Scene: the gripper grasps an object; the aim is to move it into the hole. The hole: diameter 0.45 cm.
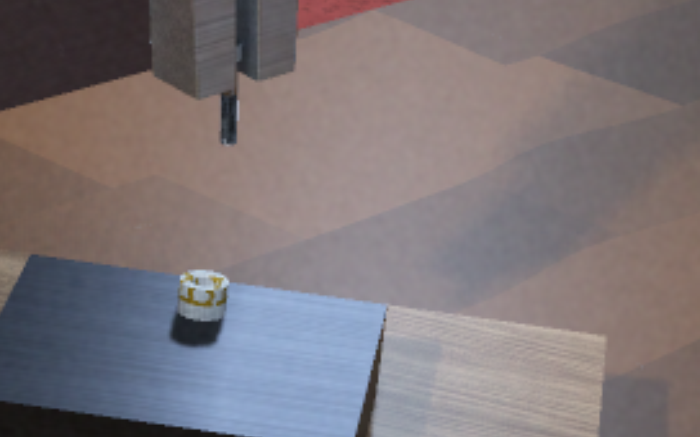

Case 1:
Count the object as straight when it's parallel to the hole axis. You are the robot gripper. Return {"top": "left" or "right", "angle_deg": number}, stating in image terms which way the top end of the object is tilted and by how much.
{"top": "left", "angle_deg": 5.4}

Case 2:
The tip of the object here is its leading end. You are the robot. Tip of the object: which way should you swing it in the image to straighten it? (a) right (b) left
b

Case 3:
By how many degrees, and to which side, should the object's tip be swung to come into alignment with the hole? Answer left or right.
5.4 degrees, left

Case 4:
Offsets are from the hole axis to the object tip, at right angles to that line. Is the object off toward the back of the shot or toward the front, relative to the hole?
Toward the back

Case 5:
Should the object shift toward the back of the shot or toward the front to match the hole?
Toward the front

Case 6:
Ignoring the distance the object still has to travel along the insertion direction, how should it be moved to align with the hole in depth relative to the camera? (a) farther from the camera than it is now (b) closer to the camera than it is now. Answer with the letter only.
b

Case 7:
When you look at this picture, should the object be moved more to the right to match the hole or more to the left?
left

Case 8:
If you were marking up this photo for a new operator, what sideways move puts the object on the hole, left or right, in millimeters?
Left, 1.6 mm

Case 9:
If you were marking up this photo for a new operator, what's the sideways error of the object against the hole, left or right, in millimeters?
Right, 1.6 mm
